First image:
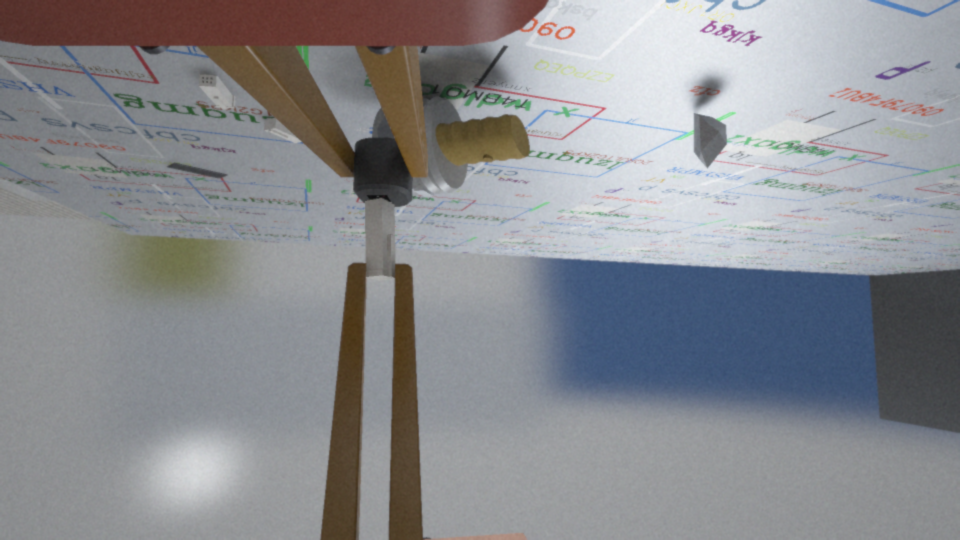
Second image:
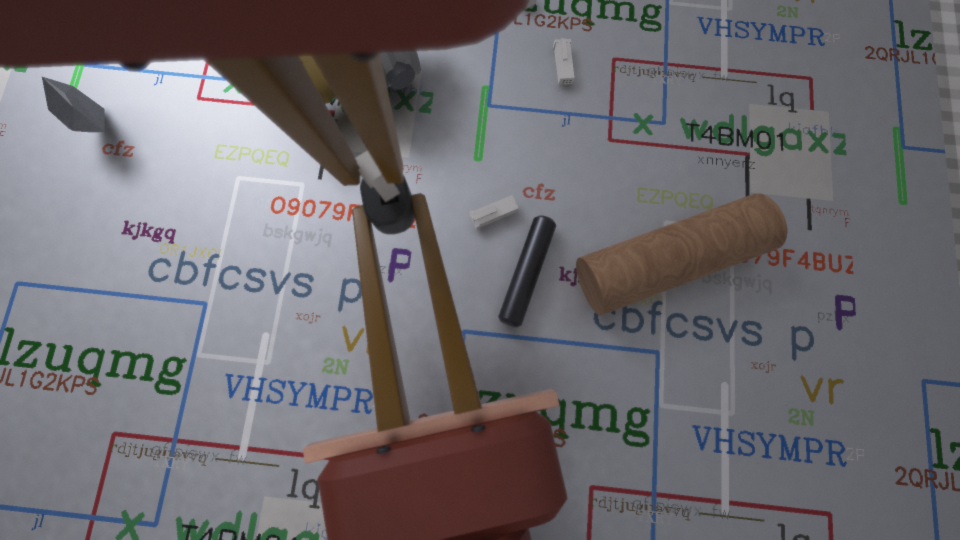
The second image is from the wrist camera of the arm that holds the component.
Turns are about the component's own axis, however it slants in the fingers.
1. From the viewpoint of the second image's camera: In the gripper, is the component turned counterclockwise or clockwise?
counterclockwise

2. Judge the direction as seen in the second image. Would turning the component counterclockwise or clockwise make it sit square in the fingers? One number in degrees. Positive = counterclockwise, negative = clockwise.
-29

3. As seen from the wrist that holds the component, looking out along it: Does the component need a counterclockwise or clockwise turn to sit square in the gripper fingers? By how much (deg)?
clockwise, 29°

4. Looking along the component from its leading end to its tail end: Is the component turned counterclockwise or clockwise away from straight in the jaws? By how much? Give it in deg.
clockwise, 29°
